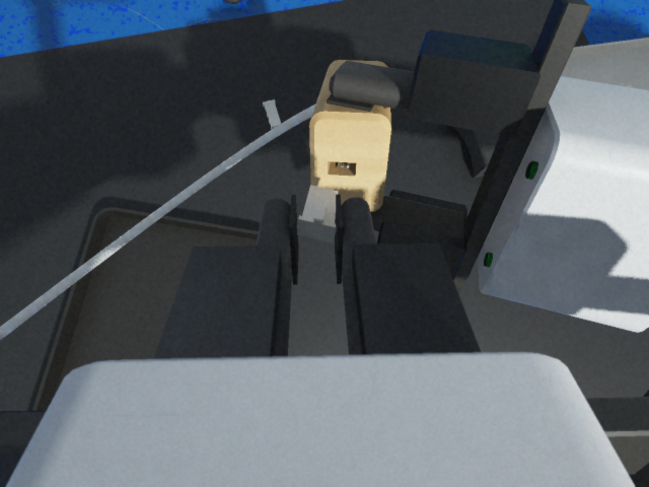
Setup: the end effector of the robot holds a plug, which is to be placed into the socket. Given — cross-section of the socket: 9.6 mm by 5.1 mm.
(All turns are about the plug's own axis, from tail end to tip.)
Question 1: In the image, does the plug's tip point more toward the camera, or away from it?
away
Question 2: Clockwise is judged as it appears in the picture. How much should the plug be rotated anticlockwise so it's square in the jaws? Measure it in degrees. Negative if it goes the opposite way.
+12.5
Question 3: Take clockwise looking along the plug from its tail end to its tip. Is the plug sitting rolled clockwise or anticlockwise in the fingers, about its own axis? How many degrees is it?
clockwise, 12.5°
